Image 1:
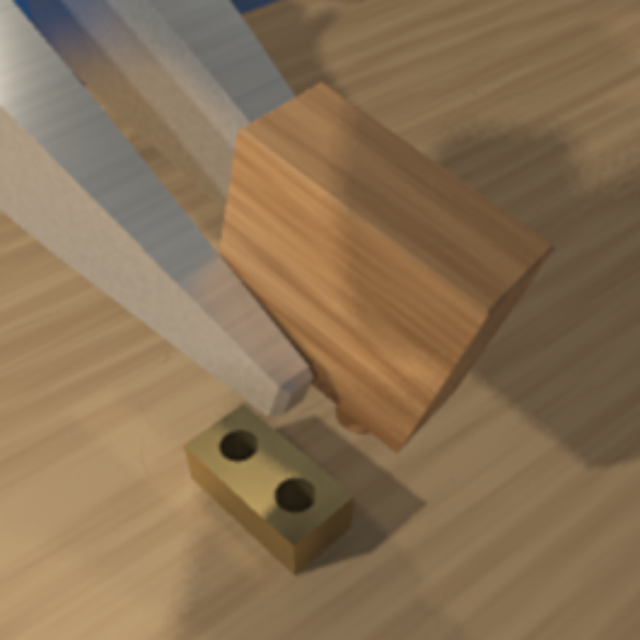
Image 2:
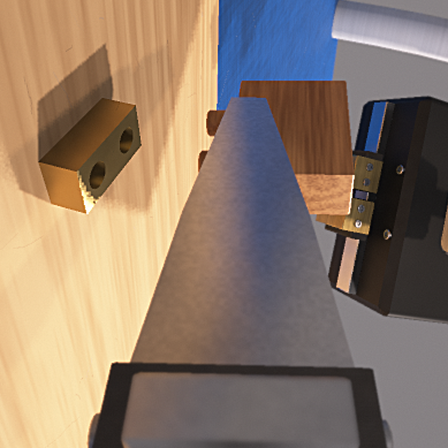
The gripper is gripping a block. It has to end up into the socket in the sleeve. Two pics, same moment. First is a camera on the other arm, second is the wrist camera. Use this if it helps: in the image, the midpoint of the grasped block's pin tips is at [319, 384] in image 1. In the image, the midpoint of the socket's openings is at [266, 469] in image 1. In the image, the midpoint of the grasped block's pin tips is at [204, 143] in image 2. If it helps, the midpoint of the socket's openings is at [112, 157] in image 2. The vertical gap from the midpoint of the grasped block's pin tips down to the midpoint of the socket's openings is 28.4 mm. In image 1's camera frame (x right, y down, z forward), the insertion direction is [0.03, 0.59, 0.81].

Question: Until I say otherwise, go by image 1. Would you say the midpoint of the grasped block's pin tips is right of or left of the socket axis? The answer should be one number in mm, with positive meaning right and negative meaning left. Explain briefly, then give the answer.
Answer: Leading end at [319, 384], socket at [266, 469]
Gap along the axis ≈ 28.4 mm
Pushed straight in, it lands at [317, 475]
Its miss has a component of 51.2 px right
Scale that way ≈ 4.69 px/mm
Offset = 51.2 / 4.69 = 10.9 mm
So: +10.9
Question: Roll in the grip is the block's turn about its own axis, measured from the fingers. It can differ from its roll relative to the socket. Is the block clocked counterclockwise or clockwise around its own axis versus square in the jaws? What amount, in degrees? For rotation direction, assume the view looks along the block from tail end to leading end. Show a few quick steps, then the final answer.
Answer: Across its leading end, its midline runs from [264, 340] to [375, 430]
Square in the fingers, that would run from [270, 336] to [370, 435]
So it's rolled about 7° counterclockwise
So: counterclockwise, 7°
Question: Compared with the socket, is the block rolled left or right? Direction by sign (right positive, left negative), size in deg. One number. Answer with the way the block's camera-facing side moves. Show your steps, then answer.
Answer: Across its leading end, its midline runs from [264, 340] to [375, 430]
Matched to the socket, that would run from [271, 335] to [369, 435]
So it's rolled about 7° right
So: +7
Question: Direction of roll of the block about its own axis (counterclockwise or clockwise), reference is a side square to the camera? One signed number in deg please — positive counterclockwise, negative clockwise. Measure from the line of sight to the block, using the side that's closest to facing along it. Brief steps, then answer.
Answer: Across its leading end, its midline runs from [264, 340] to [375, 430]
Square to the camera, that would run from [251, 357] to [387, 411]
So it's rolled about 21° clockwise
So: -21
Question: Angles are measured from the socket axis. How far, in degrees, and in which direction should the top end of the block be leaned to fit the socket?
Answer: 12° to the left
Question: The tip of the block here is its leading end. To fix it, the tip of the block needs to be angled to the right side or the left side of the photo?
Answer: It needs to be angled to the right side.
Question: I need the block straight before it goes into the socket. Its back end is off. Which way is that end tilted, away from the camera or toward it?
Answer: Toward the camera.
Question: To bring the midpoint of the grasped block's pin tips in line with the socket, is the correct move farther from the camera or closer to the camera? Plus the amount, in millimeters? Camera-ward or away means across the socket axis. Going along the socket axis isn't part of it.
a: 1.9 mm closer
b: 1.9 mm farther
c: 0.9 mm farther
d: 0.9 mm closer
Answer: b
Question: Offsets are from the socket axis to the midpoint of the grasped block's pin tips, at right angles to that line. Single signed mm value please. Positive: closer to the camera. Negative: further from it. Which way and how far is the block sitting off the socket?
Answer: 1.9
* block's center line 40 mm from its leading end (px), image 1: [388, 211]
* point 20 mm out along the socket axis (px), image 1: [261, 408]
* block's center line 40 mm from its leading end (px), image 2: [334, 144]
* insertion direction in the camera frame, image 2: [-0.95, -0.21, 0.23]
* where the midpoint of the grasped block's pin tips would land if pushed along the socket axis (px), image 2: [123, 124]
